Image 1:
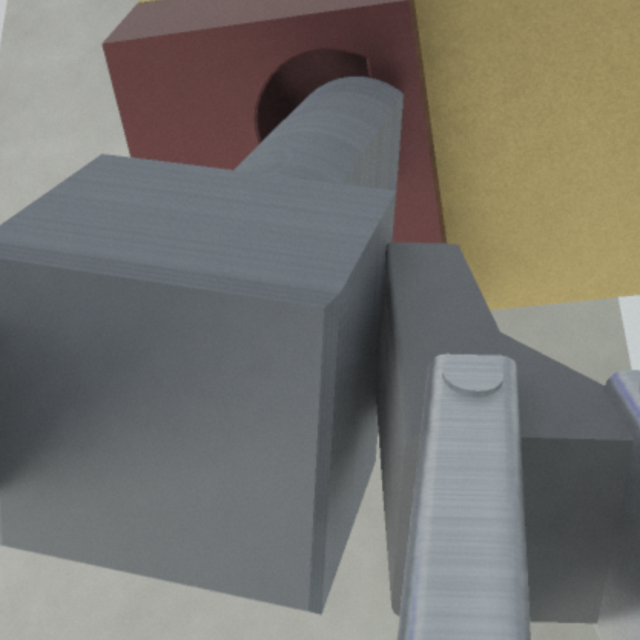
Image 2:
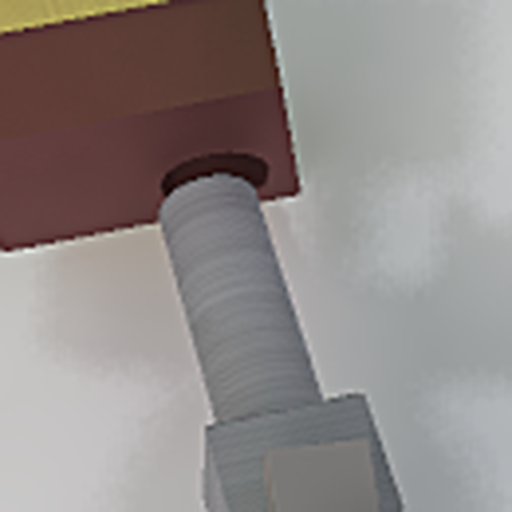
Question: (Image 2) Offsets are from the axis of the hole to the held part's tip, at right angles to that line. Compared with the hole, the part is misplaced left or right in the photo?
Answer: Left
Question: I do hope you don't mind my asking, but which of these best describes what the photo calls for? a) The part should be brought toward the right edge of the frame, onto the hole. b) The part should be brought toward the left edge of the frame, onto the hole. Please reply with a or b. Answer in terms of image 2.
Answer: a
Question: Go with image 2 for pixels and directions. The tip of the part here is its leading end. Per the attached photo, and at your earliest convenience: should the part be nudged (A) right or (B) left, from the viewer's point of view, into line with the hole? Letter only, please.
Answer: A
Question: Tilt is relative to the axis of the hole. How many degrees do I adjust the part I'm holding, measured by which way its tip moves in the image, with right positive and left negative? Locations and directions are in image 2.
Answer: 6°
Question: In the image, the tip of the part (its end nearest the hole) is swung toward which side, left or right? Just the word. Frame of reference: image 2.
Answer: left
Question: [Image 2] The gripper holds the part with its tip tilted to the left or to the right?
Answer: The tip is tilted to the left.
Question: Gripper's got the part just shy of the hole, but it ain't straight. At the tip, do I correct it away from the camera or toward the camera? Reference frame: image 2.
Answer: Toward
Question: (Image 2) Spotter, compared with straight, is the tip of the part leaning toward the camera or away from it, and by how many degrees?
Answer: Away from the camera, 9°
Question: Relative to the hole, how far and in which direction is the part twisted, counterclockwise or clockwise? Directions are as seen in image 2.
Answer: It's twisted 11° clockwise.
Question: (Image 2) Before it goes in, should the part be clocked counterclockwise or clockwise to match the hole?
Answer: counterclockwise
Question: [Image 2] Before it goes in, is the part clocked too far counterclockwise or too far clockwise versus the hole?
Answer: clockwise
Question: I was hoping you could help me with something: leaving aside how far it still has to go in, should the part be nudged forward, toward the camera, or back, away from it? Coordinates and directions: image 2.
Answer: forward
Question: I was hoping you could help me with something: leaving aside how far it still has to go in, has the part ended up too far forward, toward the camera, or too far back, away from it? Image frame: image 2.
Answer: back
